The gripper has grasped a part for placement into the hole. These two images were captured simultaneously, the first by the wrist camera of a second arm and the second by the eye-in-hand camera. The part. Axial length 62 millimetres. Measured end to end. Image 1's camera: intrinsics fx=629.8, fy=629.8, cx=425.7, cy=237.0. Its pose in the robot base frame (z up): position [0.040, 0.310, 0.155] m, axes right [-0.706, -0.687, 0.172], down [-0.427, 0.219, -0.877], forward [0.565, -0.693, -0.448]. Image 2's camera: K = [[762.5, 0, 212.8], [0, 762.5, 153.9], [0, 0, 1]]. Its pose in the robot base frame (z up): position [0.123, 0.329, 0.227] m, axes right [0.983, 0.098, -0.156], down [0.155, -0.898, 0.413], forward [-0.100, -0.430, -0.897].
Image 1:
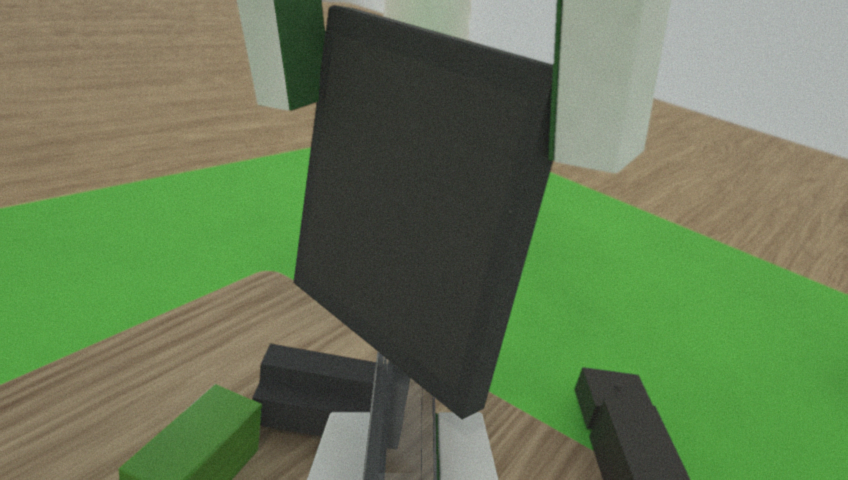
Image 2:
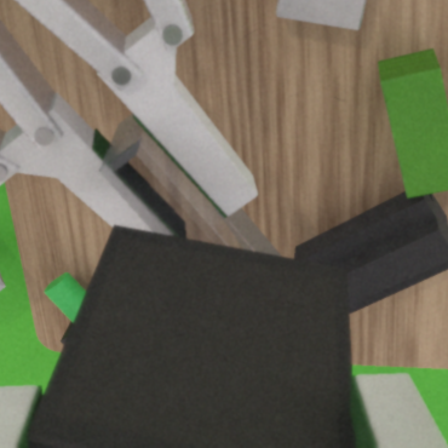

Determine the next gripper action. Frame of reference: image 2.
Tilt the part's back end 7° right and 10° towards the camera, pivoting on its leading end. Twist it 43° clockwise, as seen from its back end. Shift the part 6.7 mm left and 0.9 mm away from the camera. Then guide it straight in.
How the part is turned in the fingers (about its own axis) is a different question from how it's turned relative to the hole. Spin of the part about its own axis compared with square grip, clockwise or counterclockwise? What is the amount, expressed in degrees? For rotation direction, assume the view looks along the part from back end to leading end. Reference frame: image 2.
Clockwise, 10°
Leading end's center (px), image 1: (377, 341)
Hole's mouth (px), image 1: (404, 368)
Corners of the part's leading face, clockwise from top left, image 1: (296, 285), (313, 282), (478, 410), (461, 419)
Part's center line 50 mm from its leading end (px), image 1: (422, 104)
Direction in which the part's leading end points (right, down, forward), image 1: [-0.19, 0.91, 0.37]
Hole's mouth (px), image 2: (200, 250)
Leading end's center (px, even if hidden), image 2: (228, 255)
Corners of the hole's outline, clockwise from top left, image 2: (113, 172), (136, 154), (281, 322), (258, 337)
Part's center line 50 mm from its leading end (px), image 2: (199, 423)
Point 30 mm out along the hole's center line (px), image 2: (196, 317)
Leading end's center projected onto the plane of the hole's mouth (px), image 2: (228, 246)
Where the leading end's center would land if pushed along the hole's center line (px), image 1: (377, 358)
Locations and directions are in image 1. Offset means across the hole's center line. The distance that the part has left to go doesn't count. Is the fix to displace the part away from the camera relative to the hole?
No
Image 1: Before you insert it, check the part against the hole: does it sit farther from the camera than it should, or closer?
Farther
